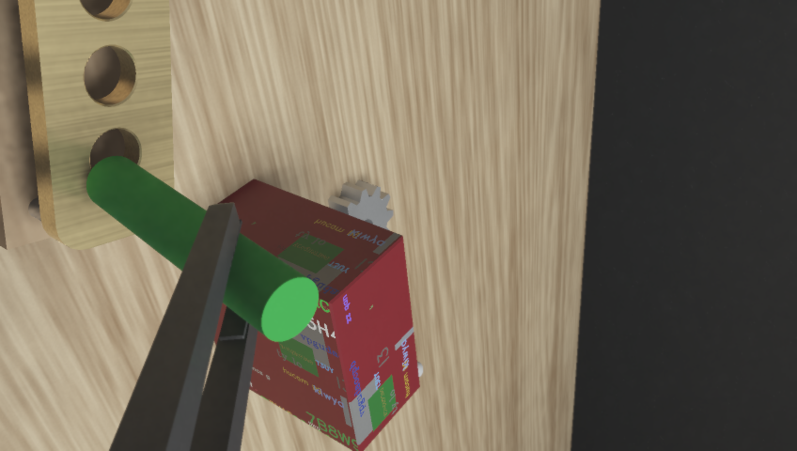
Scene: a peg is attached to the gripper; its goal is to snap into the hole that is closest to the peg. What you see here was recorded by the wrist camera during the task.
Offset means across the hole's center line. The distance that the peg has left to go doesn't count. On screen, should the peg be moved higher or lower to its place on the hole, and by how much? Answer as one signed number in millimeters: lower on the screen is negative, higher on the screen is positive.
+5.5 mm

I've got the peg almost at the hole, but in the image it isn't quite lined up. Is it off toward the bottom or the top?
bottom

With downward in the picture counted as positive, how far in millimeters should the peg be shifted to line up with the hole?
-5.5 mm

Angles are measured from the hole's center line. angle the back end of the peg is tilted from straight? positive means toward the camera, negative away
+5°

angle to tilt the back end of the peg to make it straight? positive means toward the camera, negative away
-5°

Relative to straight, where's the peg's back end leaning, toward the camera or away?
It's leaning toward the camera.

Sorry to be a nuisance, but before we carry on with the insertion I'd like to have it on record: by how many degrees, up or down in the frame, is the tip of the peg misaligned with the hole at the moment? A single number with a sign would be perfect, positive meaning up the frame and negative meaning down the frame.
+7°

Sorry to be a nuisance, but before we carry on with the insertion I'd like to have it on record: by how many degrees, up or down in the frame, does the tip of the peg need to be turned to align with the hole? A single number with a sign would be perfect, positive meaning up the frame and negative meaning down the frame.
-7°

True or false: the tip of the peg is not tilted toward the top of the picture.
False
